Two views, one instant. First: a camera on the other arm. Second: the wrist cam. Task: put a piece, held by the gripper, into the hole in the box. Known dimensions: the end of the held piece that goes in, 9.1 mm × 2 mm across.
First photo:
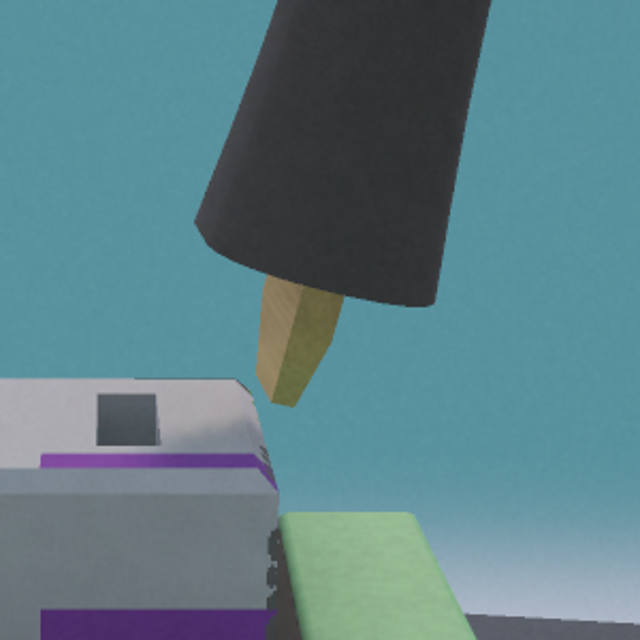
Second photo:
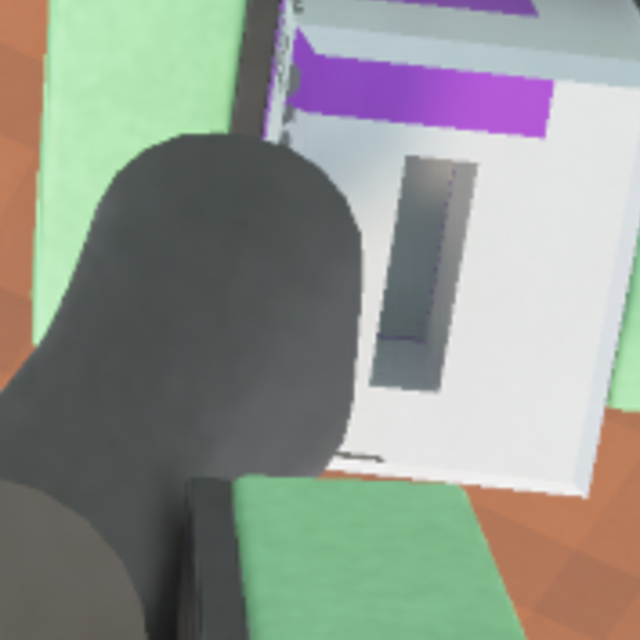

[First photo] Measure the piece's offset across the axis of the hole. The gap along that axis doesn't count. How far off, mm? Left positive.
-7.1 mm

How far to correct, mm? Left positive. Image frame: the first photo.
7.1 mm

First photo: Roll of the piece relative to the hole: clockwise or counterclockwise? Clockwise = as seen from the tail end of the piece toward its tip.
counterclockwise

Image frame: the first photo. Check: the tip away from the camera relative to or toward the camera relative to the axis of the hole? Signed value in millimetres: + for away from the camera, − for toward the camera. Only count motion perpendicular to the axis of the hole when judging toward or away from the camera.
0.7

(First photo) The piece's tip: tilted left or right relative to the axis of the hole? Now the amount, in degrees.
13.8 degrees left

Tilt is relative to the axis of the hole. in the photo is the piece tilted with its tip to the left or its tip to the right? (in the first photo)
left
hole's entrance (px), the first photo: (127, 418)
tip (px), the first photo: (274, 390)
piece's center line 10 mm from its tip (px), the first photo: (330, 190)
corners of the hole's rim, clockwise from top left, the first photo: (97, 393), (156, 393), (161, 446), (96, 446)
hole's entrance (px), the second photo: (422, 275)
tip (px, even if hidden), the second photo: (252, 276)
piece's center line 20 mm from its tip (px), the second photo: (148, 433)
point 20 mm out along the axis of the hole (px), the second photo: (475, 454)
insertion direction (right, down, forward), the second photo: [0.03, -0.41, 0.91]
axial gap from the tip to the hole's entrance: 1.3 mm
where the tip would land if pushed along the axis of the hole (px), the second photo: (250, 266)
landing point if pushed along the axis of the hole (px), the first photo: (273, 416)
